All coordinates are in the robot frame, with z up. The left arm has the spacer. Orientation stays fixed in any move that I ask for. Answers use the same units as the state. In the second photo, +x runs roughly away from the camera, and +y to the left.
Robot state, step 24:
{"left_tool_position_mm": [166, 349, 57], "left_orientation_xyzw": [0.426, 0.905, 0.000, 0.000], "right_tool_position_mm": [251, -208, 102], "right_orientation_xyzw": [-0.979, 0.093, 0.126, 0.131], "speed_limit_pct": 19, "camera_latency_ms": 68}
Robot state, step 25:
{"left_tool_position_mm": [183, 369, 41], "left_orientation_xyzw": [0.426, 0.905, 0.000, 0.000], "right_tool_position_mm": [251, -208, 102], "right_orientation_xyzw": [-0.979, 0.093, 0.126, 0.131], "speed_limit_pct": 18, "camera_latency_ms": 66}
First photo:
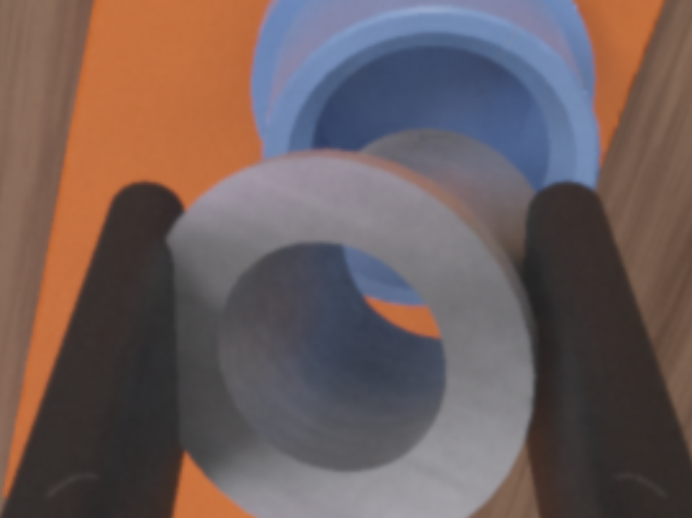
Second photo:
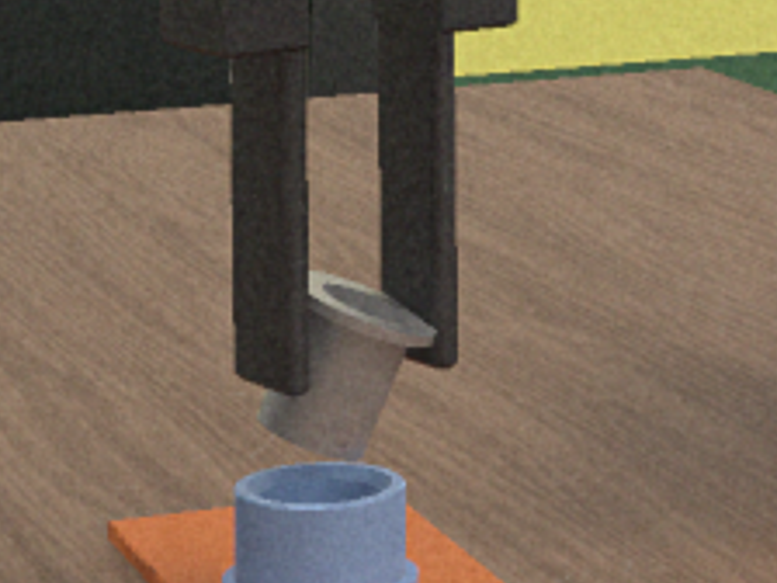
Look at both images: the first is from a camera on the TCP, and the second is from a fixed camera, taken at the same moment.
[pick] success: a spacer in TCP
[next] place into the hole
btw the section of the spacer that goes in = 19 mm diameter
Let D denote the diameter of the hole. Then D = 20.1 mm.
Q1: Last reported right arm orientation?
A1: [-0.979, 0.093, 0.126, 0.131]
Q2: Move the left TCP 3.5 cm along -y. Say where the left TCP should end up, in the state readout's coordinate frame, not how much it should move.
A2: [183, 334, 41]
